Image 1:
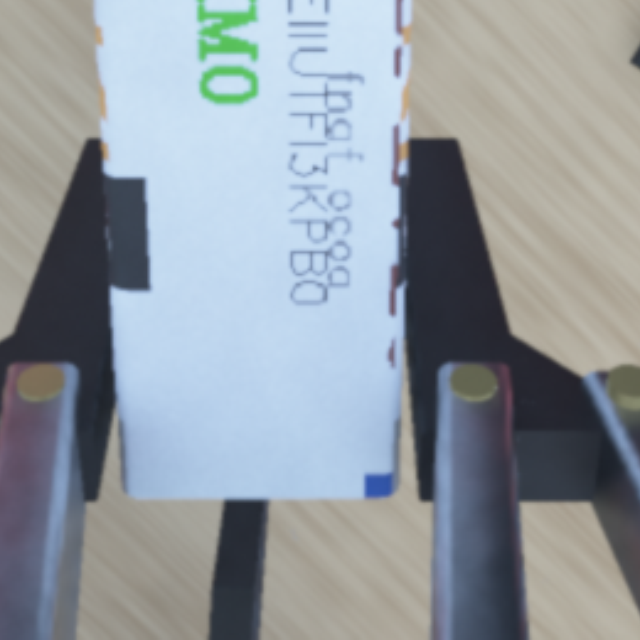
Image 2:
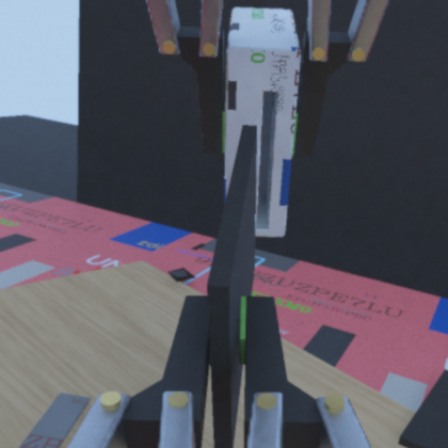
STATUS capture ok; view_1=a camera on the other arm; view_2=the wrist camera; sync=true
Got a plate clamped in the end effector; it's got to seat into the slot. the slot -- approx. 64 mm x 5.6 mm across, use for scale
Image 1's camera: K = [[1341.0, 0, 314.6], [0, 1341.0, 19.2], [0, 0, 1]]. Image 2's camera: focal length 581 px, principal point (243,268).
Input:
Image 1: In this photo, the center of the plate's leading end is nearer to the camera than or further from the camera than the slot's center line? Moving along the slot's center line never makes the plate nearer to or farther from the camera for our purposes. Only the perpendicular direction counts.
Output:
further
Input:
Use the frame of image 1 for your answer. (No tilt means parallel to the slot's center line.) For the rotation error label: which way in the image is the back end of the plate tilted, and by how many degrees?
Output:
Left, 4°
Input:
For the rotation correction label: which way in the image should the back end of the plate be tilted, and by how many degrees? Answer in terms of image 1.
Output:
Right, 4°
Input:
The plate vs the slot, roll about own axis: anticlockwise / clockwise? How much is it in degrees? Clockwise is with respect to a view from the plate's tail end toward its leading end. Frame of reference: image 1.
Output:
anticlockwise, 2°
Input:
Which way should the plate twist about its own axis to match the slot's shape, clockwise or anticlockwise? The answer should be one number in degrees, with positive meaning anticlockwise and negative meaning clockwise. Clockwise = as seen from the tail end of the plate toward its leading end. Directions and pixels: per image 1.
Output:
-2
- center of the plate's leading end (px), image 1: (252,426)
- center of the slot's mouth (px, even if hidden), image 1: (299,263)
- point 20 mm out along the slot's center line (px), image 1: (300,391)
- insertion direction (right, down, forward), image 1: [0.00, -0.95, -0.32]
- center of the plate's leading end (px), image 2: (249,203)
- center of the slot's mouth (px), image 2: (266,166)
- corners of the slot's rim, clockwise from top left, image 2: (263,91), (277,91), (268,230), (256,229)
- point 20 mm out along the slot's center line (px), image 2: (266,189)
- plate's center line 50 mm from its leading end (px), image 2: (236,281)
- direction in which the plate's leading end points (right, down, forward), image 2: [0.09, -0.59, 0.80]
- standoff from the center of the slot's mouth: 27 mm
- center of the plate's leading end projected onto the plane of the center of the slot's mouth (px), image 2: (249,170)
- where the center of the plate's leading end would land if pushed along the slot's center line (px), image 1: (249,254)
